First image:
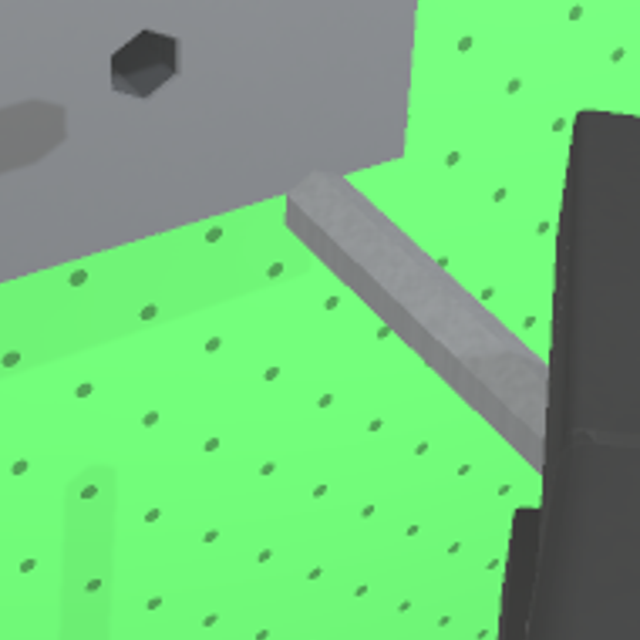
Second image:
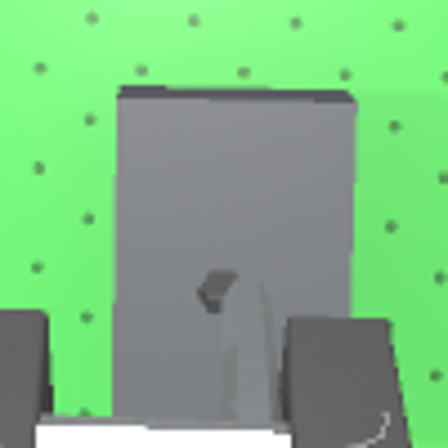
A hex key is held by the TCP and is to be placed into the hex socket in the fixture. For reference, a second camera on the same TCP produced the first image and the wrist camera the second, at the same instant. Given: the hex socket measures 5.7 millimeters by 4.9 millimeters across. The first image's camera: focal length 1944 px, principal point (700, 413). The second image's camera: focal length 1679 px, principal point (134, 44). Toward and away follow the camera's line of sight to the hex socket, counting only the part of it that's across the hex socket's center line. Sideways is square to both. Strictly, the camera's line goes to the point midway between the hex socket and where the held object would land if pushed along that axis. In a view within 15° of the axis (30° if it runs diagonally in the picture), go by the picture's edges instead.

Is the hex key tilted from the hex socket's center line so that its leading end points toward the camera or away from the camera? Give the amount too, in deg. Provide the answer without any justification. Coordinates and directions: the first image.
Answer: Away, 1.3 deg

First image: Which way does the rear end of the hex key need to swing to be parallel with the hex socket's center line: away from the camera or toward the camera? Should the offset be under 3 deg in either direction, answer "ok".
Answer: ok

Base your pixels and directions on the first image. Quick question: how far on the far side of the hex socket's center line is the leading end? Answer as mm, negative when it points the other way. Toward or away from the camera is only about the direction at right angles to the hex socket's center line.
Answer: 4

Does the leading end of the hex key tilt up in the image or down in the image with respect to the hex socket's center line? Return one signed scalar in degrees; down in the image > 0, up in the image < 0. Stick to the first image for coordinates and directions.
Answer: 0.9
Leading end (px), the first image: (312, 198)
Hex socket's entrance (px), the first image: (145, 66)
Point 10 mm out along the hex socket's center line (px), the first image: (219, 141)
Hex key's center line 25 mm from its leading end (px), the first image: (534, 409)
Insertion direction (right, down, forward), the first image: [-0.64, -0.59, 0.49]
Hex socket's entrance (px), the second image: (222, 294)
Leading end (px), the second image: (246, 299)
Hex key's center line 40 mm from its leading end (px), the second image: (253, 420)
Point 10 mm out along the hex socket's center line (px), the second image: (224, 316)
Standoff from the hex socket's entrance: 16 mm
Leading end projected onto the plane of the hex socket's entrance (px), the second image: (240, 264)
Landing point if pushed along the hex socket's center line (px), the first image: (191, 79)

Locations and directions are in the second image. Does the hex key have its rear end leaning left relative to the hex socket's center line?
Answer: Yes
